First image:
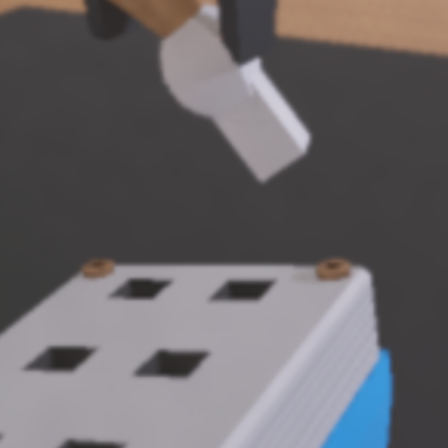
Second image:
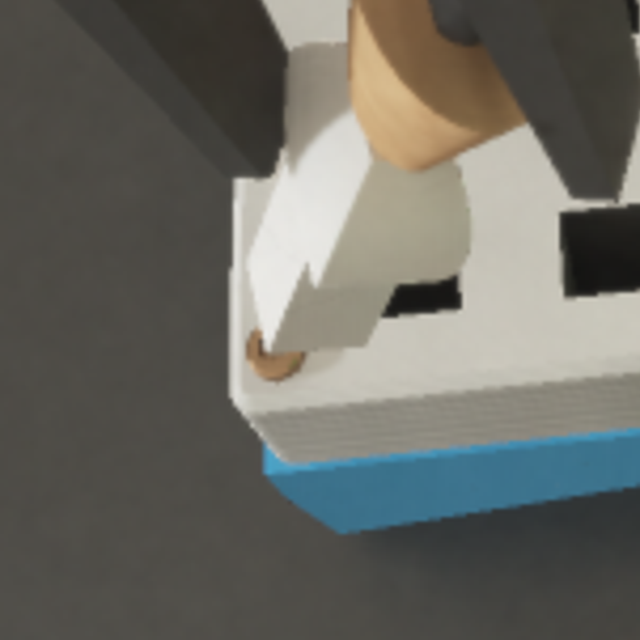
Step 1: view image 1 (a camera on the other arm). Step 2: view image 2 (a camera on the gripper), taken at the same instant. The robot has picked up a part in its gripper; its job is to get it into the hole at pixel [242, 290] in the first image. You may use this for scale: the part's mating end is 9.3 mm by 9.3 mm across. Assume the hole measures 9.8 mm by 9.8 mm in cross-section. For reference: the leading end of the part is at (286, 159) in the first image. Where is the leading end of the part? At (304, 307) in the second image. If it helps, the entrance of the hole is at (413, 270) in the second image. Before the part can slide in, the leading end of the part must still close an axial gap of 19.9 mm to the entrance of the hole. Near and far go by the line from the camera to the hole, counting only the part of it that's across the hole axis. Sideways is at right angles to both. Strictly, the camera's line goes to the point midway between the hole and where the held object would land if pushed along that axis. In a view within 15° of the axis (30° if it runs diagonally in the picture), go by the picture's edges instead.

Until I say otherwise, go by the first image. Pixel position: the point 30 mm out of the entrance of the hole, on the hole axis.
(218, 123)

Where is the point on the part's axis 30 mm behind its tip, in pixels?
(181, 21)

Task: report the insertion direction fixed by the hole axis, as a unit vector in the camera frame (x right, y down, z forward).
[0.16, 0.92, 0.36]

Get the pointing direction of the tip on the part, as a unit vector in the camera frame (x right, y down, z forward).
[0.61, 0.76, 0.22]

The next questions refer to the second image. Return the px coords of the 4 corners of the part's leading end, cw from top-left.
(248, 267), (340, 262), (361, 347), (267, 354)

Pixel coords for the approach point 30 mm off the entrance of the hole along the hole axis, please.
(349, 123)

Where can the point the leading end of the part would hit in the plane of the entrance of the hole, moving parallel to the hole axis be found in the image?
(354, 388)

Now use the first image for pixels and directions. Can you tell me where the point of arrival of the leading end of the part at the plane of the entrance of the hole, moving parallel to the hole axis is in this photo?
(299, 265)

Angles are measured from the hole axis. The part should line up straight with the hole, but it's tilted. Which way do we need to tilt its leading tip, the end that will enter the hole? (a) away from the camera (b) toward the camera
a

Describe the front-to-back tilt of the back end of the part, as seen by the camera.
Leaning away from the camera

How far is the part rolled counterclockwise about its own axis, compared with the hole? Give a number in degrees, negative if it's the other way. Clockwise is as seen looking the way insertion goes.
12

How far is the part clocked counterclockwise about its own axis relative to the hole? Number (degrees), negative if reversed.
12

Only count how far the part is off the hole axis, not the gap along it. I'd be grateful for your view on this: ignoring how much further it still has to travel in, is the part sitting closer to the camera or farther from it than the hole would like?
farther

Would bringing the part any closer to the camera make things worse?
No

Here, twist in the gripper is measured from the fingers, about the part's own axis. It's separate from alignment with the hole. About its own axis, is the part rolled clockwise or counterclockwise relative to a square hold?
counterclockwise

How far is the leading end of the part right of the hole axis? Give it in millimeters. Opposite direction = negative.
10.6

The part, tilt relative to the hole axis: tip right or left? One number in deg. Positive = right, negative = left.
29

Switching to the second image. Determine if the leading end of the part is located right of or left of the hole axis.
left

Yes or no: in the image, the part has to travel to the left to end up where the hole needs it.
No

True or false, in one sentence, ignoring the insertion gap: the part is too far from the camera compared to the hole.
False, it is not too far from the camera.

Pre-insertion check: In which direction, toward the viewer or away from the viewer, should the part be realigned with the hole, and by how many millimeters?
Away from the viewer, 8.3 mm
